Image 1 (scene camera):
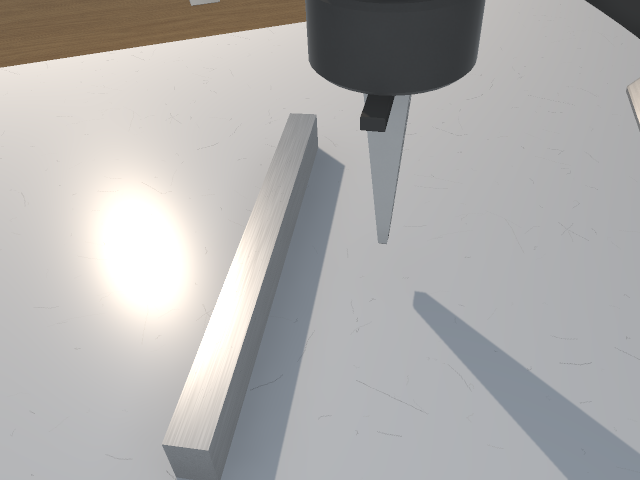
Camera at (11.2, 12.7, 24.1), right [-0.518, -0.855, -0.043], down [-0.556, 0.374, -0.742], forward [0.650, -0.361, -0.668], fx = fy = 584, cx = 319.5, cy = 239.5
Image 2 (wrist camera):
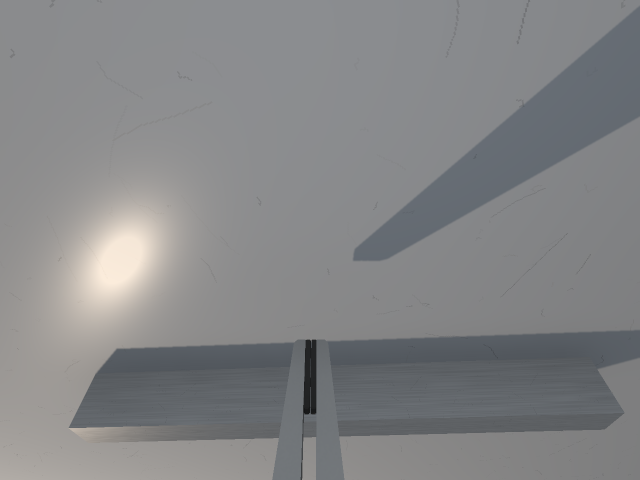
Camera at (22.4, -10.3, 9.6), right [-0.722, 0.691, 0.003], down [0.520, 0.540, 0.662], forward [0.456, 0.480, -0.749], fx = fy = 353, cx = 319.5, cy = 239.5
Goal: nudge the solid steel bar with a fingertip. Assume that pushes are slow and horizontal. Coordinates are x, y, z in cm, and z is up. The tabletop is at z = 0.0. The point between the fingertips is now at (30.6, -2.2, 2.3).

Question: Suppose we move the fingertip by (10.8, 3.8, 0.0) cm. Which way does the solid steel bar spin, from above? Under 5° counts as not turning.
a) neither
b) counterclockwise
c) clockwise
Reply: b

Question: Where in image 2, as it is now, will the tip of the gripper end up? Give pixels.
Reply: (221, 443)
